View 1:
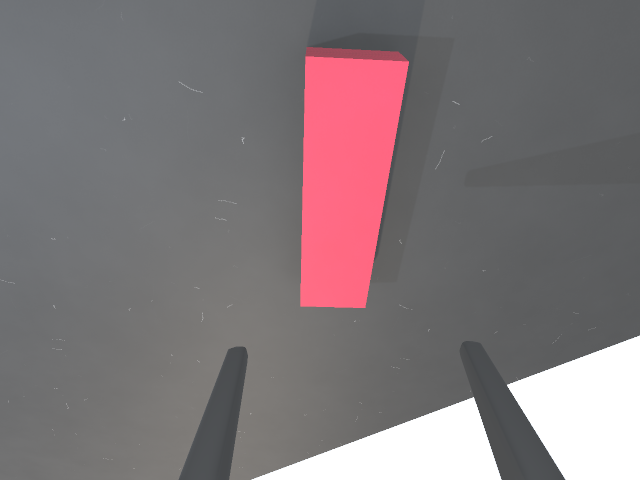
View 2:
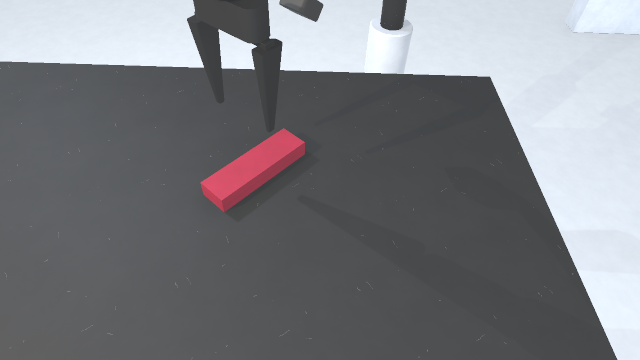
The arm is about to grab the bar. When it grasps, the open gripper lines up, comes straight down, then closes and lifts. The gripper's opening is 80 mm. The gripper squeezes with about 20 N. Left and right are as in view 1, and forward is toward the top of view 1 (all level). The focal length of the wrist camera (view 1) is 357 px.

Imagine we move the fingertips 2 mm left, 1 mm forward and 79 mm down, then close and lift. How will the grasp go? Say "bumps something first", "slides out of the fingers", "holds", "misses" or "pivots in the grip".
misses

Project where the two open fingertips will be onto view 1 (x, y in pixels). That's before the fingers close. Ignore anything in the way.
(265, 230) and (411, 226)
